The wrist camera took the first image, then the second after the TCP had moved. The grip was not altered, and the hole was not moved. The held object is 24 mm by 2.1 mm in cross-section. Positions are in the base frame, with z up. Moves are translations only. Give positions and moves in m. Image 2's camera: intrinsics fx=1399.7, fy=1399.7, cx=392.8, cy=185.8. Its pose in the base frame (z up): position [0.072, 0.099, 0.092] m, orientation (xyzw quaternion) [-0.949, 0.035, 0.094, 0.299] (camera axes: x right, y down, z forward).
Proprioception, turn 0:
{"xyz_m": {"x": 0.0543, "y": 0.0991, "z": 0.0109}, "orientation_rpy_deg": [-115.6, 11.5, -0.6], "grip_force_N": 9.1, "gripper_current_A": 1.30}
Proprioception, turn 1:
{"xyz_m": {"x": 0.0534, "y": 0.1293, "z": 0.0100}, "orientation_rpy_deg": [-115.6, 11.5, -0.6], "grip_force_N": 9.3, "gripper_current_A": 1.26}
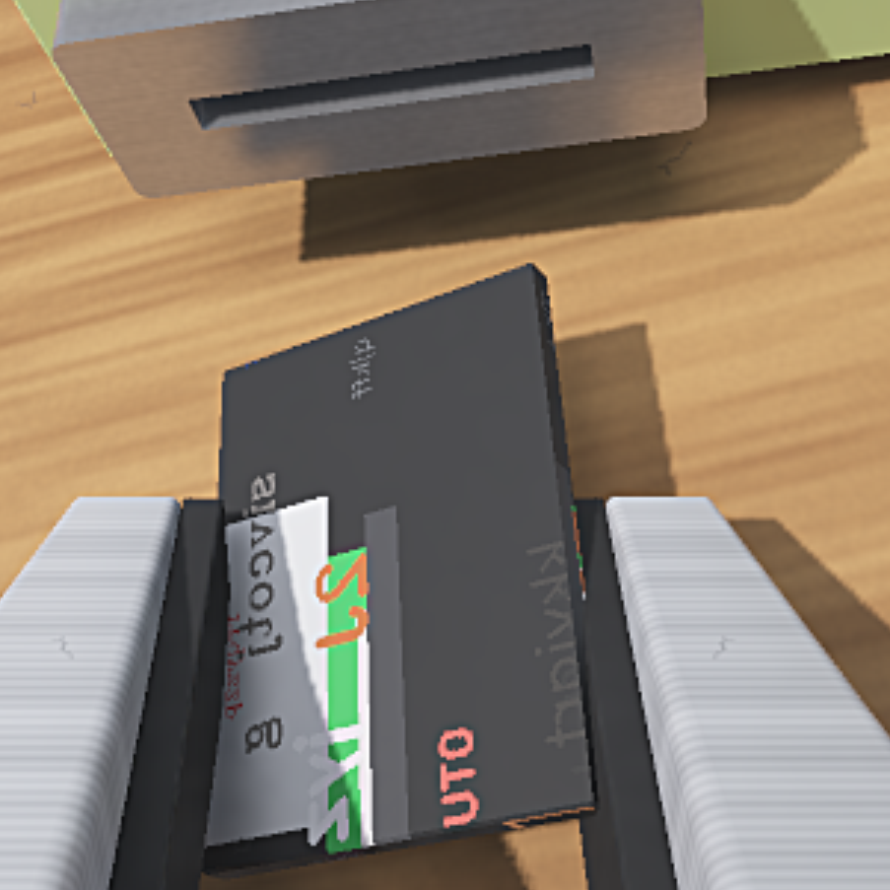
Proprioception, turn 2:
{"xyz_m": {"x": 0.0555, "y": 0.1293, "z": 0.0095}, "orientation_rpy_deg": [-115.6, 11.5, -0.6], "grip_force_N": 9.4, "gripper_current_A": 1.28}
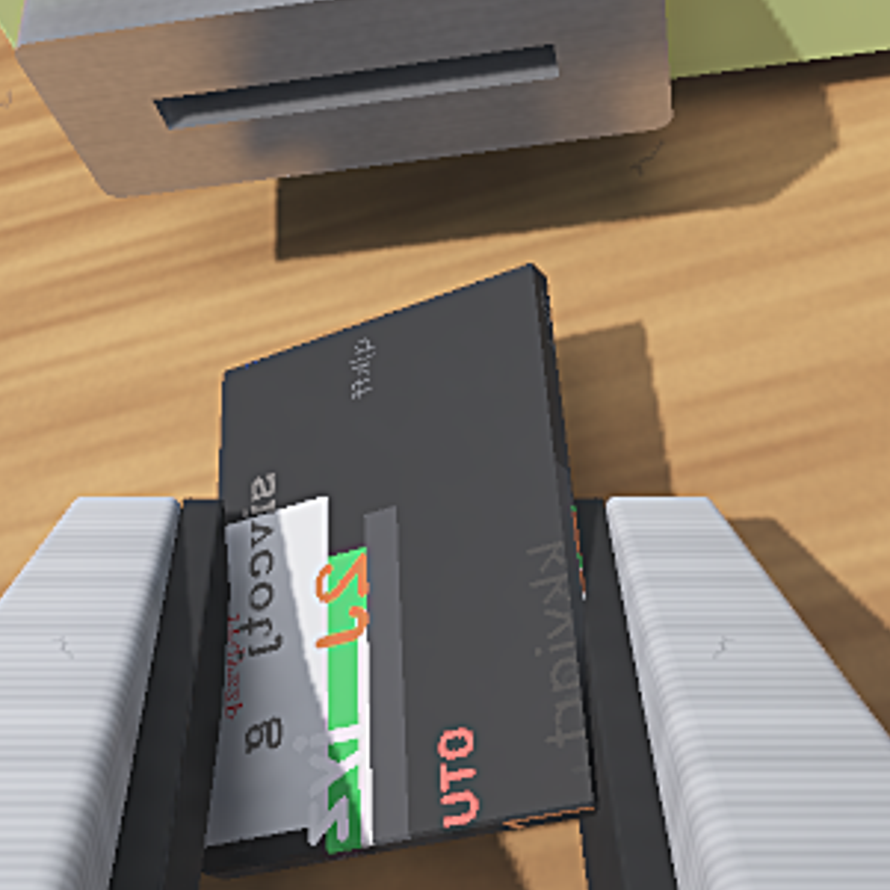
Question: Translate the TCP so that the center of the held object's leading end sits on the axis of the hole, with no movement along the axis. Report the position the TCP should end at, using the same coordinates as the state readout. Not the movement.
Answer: {"x": 0.0570, "y": 0.1293, "z": 0.0235}
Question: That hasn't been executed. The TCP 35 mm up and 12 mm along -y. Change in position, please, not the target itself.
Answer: {"x": 0.0000, "y": -0.0120, "z": 0.0350}
